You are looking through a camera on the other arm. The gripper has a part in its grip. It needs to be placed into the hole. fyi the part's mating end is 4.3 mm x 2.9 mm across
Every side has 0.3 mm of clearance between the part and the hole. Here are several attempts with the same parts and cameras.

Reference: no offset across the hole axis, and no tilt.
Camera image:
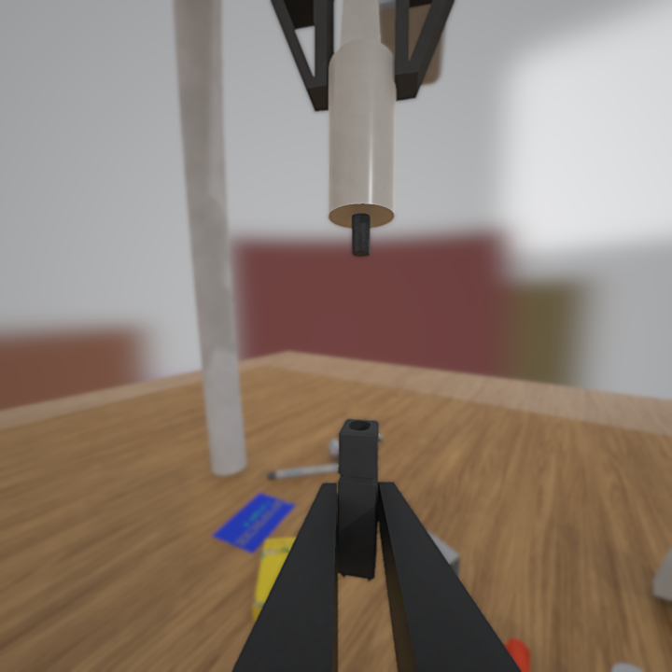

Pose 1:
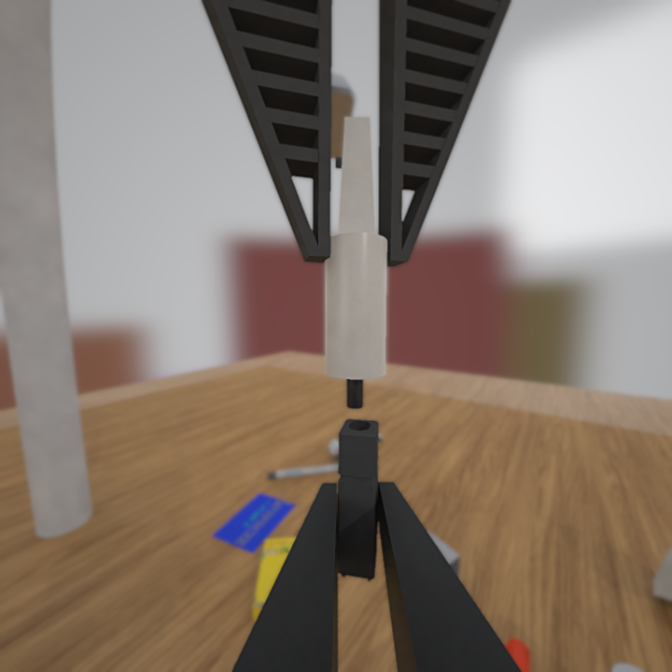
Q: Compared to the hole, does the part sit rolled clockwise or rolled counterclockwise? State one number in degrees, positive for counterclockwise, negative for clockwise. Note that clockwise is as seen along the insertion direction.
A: 10
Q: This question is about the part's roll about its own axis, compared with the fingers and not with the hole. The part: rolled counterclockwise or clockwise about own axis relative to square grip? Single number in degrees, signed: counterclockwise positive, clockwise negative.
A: -15
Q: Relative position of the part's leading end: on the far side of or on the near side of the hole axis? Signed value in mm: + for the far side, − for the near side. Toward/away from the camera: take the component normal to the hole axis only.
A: 3
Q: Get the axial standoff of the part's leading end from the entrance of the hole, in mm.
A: 2 mm

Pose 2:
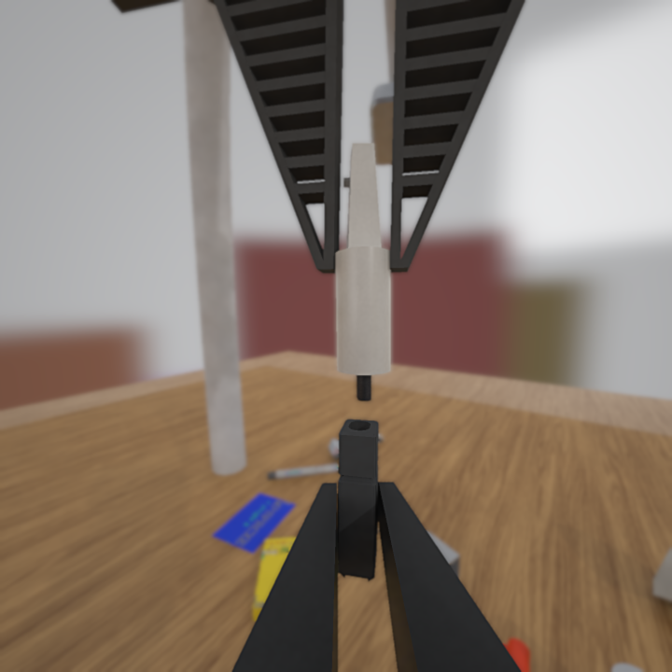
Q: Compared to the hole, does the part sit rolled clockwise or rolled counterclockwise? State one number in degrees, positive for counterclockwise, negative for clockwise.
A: 13
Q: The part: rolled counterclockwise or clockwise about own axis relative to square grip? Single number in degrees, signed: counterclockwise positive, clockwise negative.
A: 13
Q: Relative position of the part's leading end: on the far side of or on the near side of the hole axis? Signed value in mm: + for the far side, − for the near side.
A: 10
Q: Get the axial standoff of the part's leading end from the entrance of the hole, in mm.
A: 2 mm

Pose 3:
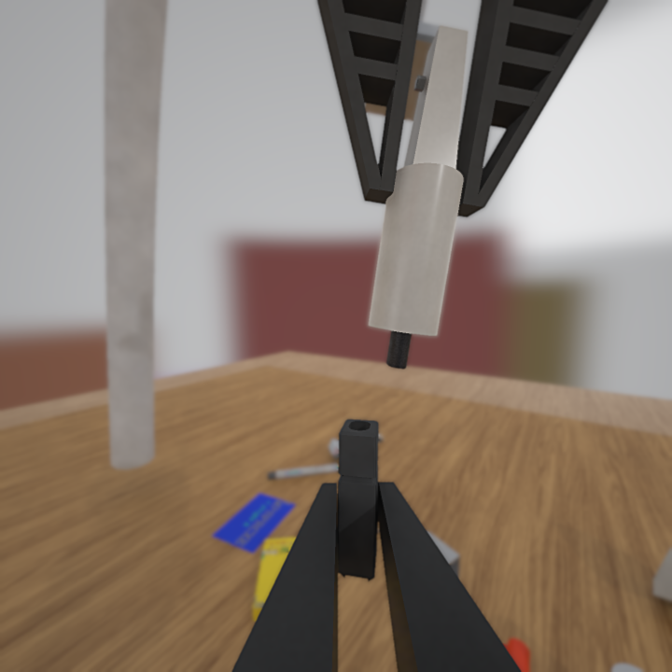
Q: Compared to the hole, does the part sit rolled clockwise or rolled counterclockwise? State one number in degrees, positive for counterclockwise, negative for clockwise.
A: 15
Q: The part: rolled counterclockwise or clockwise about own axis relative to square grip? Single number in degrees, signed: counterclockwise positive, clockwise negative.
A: 0
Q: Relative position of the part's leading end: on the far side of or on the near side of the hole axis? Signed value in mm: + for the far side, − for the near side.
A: -1
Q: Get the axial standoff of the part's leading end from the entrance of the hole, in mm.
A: 10 mm

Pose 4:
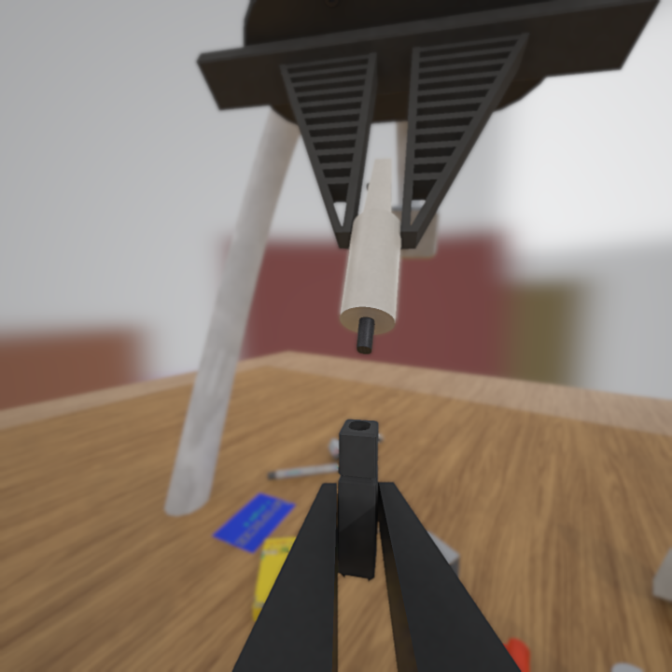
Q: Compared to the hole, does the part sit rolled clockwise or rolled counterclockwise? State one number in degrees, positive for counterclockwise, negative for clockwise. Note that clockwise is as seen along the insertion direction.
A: 0
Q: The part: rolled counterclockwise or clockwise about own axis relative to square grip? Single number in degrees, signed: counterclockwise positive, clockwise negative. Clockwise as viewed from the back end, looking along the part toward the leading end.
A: 0
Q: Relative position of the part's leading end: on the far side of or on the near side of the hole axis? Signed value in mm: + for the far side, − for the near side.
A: 5
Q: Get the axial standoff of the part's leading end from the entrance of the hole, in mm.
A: 12 mm

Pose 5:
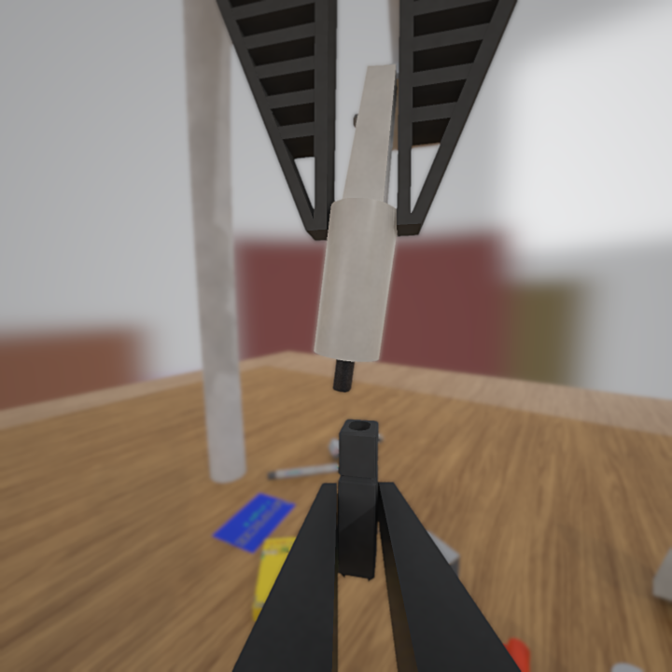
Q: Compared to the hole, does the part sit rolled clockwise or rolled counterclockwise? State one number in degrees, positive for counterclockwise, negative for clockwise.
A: -2
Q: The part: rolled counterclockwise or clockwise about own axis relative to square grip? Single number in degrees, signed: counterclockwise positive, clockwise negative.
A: -2
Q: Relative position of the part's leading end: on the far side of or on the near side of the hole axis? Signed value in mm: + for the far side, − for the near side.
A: 0
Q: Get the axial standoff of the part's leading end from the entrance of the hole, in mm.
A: 6 mm
